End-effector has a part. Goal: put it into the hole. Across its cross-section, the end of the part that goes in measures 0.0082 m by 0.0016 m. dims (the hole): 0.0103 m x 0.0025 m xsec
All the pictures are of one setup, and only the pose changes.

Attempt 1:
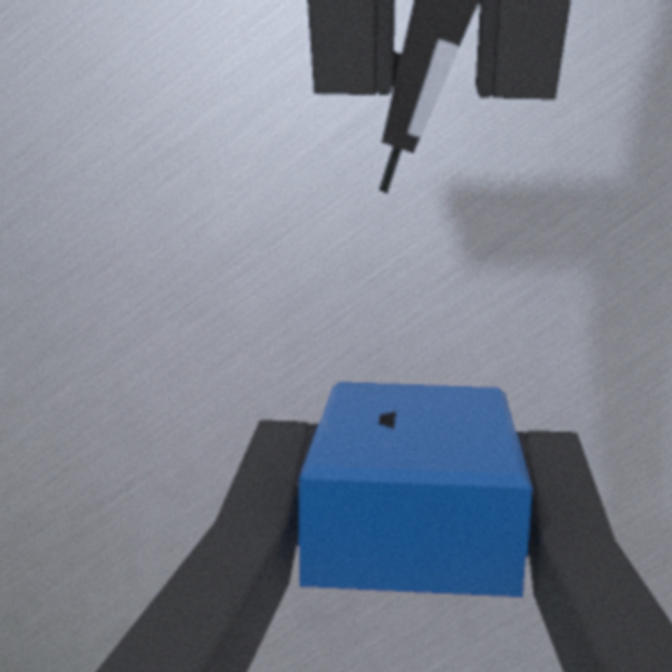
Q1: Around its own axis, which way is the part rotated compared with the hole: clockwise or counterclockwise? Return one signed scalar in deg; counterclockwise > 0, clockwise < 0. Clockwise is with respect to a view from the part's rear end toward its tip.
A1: 1.2
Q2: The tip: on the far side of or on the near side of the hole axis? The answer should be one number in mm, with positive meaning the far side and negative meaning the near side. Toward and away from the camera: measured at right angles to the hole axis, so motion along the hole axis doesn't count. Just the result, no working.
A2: 0.9
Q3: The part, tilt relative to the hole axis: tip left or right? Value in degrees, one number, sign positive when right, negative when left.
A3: -16.8
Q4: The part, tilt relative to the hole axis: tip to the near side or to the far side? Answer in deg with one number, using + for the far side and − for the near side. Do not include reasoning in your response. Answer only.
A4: 1.8
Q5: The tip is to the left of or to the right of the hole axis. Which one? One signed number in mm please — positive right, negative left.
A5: -1.6
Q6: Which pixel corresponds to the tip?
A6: [383, 190]

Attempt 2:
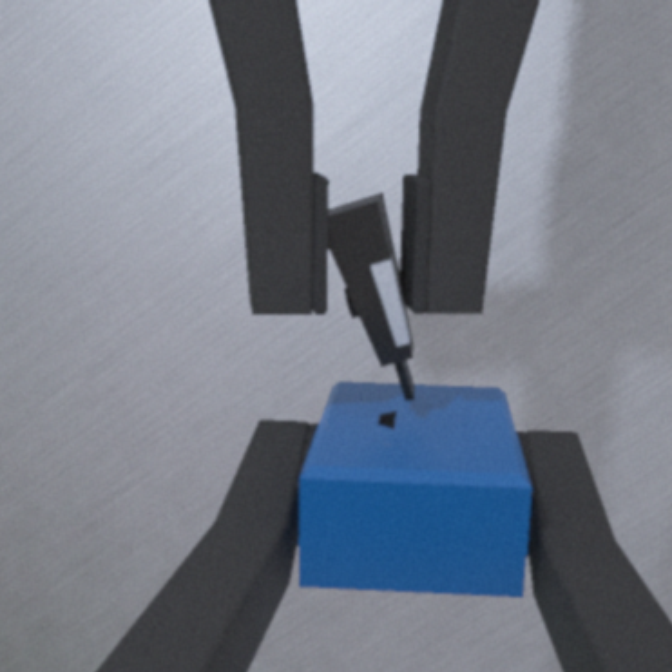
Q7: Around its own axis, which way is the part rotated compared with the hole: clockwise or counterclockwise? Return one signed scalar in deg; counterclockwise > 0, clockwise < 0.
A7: -0.2
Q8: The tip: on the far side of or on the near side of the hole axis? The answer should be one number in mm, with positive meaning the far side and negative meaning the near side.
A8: 1.4
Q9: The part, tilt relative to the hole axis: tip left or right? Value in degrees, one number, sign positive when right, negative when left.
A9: 18.7
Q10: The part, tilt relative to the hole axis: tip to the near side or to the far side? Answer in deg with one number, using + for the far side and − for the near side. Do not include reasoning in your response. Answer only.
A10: -0.7
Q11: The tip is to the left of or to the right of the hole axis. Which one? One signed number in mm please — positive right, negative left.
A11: 3.5
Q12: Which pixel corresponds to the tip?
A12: [410, 395]

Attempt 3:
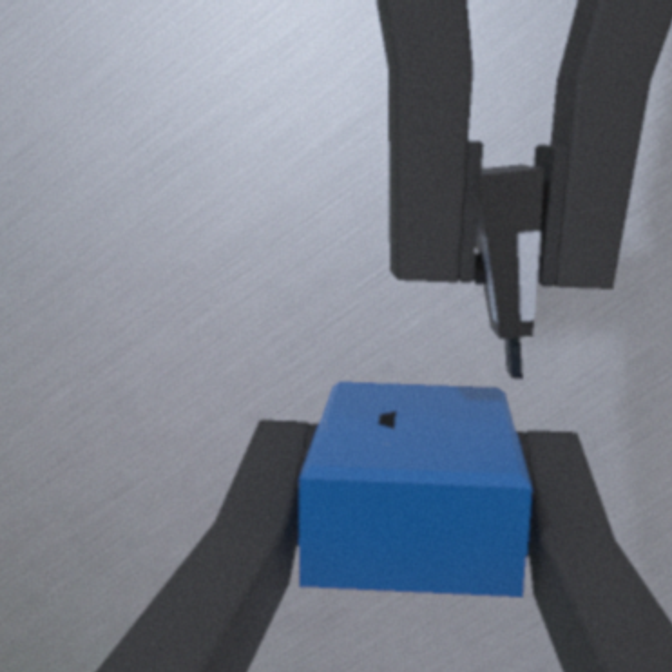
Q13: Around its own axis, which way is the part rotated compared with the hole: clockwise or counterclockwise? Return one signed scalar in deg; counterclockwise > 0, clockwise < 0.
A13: 4.7
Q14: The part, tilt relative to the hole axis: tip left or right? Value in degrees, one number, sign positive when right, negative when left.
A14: 7.0
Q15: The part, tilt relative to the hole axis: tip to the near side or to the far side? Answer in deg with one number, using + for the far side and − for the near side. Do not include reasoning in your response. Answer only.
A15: -0.2
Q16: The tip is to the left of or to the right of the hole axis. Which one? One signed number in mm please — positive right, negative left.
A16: 19.2
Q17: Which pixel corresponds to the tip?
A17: [513, 374]

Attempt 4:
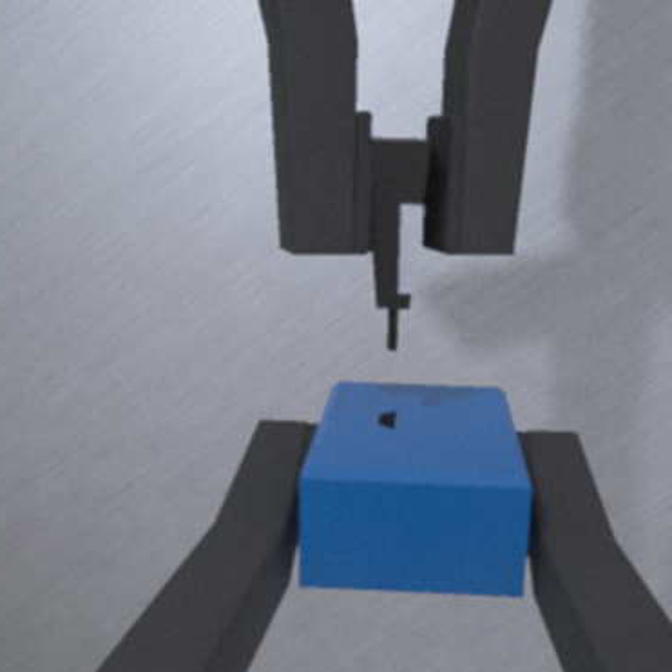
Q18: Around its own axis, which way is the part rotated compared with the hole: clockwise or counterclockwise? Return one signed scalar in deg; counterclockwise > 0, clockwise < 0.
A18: 0.0
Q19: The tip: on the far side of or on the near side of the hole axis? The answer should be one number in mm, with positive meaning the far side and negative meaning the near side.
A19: 0.0
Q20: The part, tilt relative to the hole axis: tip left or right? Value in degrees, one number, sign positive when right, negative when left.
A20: 0.0
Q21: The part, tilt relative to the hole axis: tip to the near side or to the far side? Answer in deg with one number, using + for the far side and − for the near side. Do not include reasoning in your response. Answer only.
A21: 0.1
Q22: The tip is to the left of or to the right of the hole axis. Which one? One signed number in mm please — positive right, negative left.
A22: 0.5
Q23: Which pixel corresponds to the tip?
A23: [392, 346]

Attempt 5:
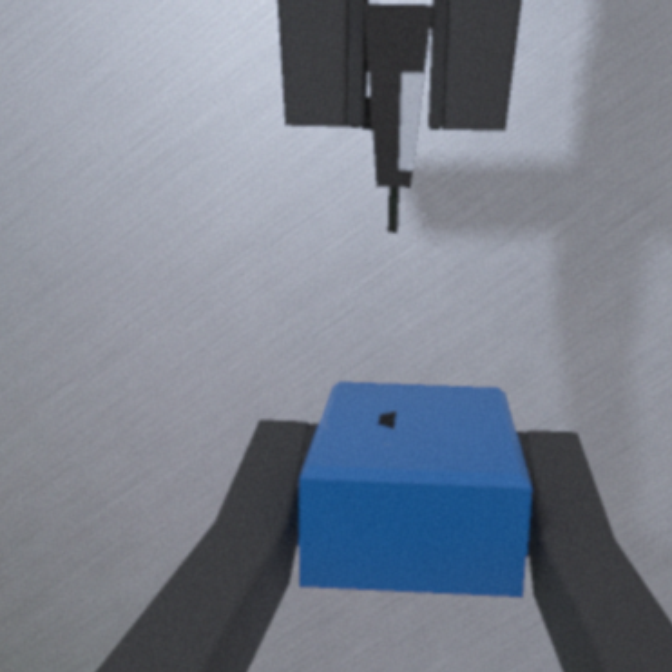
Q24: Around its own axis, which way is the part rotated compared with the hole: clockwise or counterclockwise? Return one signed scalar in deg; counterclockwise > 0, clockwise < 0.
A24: 0.0
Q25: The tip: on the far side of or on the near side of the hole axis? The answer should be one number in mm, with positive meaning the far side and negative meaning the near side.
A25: 0.0
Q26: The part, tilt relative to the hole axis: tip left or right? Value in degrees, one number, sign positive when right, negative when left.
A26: 0.0
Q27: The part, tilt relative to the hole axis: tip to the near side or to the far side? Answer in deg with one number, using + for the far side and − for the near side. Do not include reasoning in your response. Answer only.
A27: 0.0
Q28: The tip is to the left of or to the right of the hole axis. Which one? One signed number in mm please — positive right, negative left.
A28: 0.0
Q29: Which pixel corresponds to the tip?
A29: [392, 230]

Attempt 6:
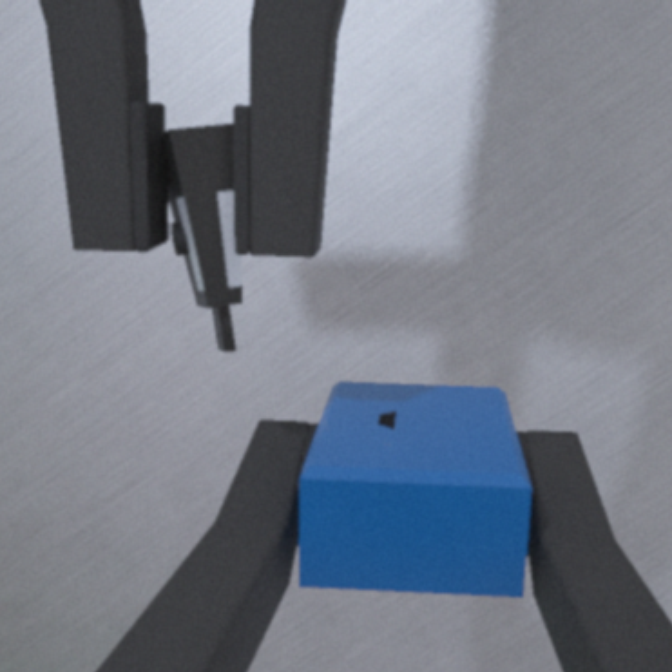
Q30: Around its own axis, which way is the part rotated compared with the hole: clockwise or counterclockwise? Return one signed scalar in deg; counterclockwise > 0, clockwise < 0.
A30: 21.8
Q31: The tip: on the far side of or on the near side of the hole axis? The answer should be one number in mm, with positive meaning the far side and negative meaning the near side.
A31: -7.5
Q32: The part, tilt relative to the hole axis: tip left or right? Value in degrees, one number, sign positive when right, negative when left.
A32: 8.3
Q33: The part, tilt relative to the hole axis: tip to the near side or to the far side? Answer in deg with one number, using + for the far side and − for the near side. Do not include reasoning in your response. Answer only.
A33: -6.1
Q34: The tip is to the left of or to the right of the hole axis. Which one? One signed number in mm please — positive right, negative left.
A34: -24.3
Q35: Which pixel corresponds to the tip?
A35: [226, 350]

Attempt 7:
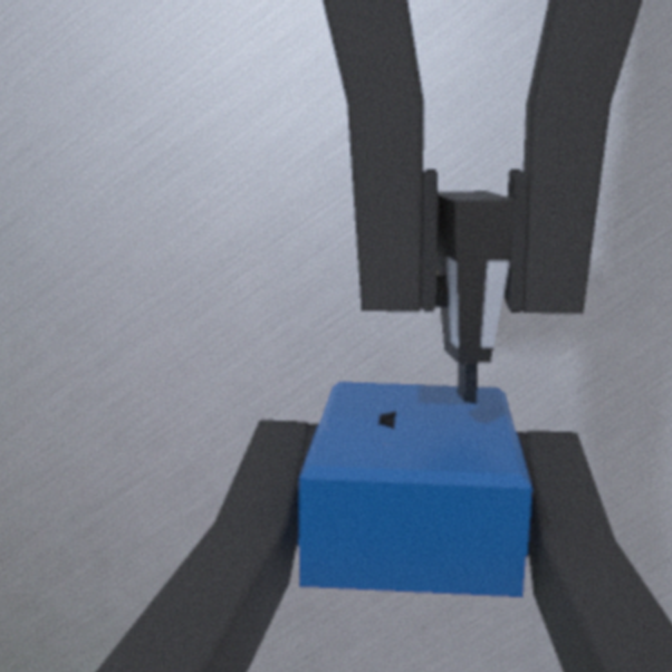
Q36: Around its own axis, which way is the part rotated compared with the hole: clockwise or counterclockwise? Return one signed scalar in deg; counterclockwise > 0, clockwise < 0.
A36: 11.8
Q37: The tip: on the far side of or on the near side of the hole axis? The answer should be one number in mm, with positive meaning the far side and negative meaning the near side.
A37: -0.5
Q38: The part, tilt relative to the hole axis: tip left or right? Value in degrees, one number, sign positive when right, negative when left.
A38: 1.3
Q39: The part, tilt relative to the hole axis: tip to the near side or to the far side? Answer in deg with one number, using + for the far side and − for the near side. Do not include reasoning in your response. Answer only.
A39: 0.0
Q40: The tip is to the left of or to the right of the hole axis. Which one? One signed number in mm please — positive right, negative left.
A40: 12.1
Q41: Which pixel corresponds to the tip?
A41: [465, 398]

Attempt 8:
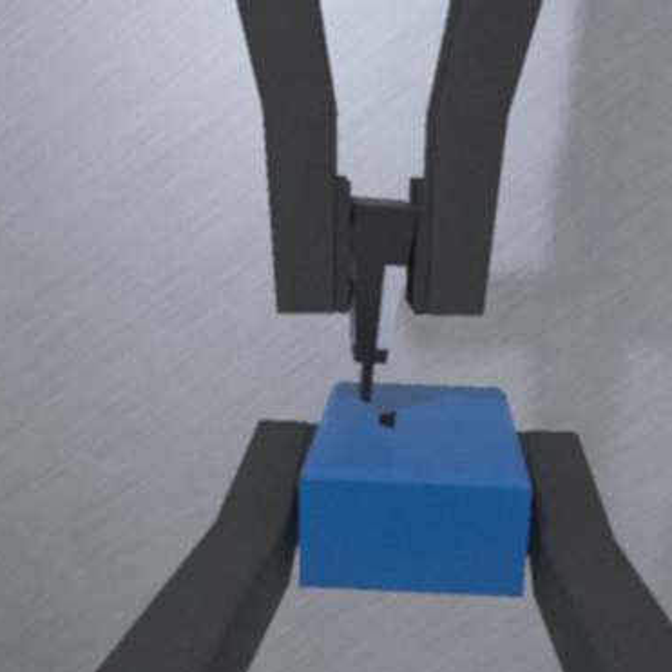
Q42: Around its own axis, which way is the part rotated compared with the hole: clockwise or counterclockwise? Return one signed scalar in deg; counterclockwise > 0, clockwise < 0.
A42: 7.5
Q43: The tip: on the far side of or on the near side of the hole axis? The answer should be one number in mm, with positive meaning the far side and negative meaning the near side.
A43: 3.8
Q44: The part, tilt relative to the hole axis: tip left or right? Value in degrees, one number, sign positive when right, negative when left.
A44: -3.6
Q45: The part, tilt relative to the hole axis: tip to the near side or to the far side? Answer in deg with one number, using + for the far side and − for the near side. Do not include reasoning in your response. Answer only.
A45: -1.0
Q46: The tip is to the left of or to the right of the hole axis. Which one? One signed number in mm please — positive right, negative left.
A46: -3.7
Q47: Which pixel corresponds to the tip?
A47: [364, 397]
